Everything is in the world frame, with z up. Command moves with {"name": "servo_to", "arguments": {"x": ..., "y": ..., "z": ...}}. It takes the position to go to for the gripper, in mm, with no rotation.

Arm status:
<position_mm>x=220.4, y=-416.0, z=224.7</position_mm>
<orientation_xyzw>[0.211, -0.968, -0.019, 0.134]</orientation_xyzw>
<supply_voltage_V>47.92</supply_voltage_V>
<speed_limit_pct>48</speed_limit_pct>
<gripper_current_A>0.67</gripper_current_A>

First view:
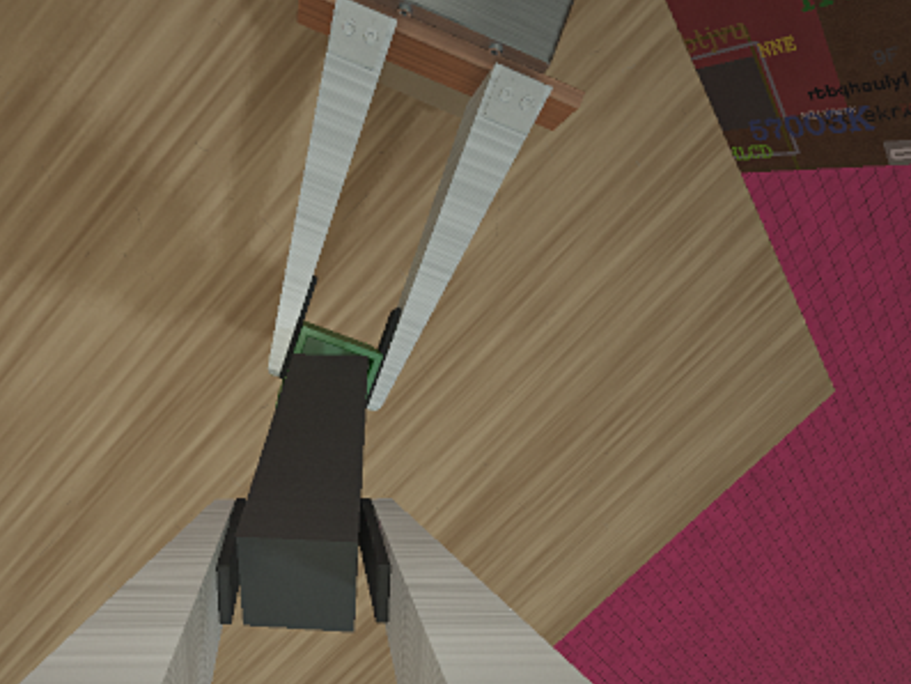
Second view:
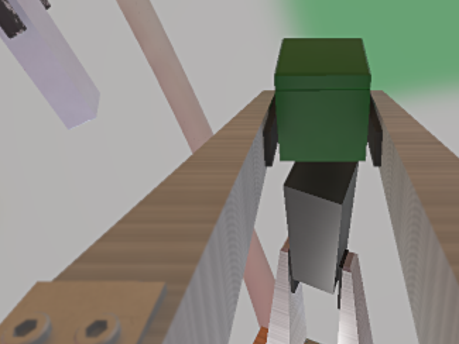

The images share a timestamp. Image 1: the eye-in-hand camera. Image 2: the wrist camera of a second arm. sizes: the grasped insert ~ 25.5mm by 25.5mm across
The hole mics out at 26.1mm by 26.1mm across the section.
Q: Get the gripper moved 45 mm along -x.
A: {"name": "servo_to", "arguments": {"x": 175.4, "y": -416.0, "z": 224.7}}
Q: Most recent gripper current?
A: 0.67 A
